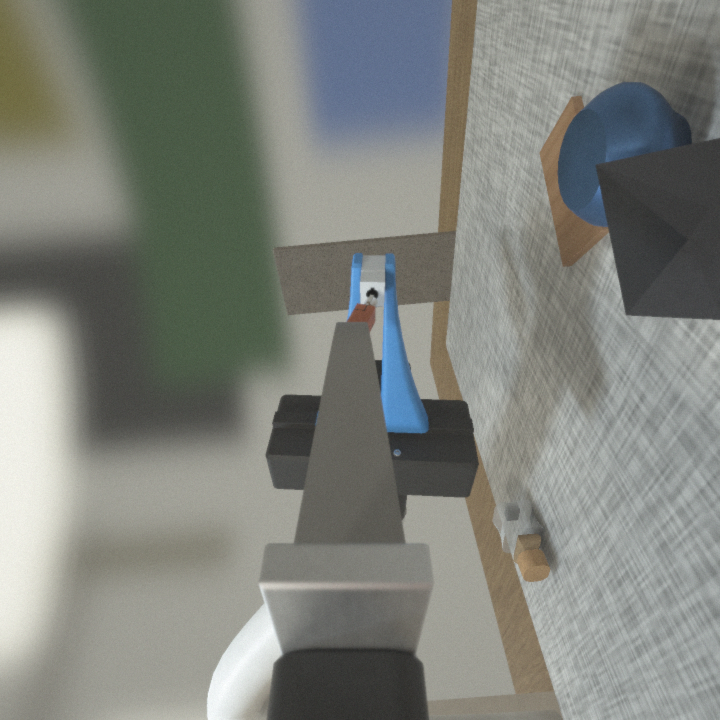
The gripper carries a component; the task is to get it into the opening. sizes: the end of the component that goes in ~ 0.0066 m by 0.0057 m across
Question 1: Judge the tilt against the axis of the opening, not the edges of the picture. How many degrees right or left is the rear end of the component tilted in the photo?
15° left.

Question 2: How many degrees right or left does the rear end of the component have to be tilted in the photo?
15° right.

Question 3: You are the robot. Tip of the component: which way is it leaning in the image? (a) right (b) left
a
